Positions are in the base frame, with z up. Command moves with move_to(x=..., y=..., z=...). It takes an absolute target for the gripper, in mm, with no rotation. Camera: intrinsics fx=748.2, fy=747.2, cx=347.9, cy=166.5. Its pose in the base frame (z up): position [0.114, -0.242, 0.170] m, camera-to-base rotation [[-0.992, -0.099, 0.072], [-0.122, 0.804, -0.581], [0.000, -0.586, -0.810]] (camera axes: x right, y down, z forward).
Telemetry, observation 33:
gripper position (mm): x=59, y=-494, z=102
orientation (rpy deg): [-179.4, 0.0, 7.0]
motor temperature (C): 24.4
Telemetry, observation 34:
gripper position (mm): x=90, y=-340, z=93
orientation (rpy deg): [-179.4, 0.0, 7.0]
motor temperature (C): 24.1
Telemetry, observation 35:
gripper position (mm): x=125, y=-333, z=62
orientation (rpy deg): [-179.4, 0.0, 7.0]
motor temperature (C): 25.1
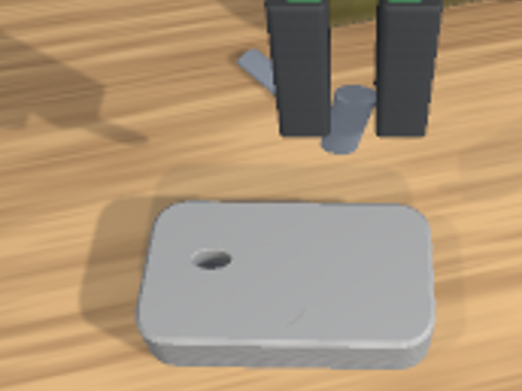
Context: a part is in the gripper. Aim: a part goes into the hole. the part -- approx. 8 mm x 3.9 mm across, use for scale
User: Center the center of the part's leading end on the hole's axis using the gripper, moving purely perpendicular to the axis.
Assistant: move_to(x=154, y=-318, z=62)
